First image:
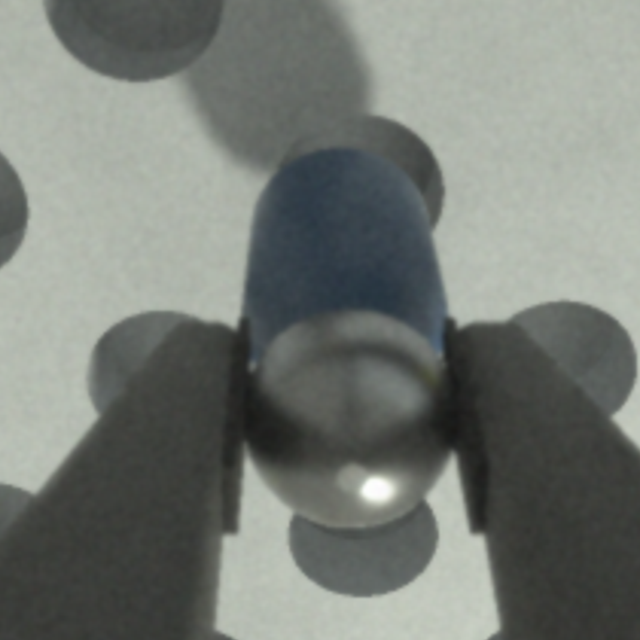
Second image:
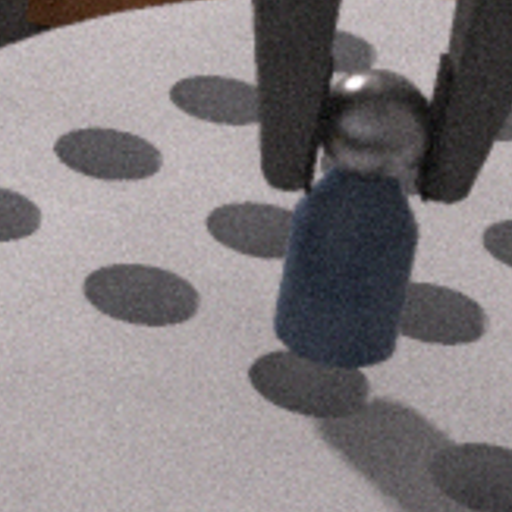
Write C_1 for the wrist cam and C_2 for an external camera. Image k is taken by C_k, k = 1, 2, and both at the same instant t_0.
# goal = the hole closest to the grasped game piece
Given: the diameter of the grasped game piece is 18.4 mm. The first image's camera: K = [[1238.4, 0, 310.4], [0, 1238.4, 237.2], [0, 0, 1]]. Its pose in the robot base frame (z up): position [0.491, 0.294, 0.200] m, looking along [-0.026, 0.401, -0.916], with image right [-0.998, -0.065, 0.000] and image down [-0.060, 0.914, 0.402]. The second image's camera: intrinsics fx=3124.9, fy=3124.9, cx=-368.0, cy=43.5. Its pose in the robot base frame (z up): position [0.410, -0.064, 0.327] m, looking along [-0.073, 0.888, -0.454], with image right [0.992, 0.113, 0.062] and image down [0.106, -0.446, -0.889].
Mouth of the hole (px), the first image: (358, 195)
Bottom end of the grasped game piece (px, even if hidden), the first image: (339, 229)
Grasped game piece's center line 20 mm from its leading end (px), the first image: (344, 319)
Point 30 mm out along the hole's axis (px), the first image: (371, 323)
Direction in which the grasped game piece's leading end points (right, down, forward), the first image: [0.00, -0.40, 0.92]
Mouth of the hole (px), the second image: (310, 383)
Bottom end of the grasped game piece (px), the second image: (333, 336)
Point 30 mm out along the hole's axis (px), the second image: (343, 210)
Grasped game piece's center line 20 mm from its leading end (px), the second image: (356, 221)
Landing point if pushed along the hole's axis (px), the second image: (325, 382)
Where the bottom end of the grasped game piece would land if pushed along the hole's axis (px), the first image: (338, 200)
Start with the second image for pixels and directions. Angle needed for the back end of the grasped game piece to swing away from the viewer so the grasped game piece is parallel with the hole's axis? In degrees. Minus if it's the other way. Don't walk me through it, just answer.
0
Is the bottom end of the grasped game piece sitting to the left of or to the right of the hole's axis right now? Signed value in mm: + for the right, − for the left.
2.0
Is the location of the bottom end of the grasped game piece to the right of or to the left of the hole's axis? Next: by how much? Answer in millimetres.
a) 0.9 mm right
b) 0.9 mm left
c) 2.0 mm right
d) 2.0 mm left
c
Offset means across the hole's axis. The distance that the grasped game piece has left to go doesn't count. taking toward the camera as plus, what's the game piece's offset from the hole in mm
-1.1 mm
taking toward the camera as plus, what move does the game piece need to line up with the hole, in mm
+1.1 mm
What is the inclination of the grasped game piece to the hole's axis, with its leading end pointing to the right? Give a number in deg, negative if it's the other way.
0
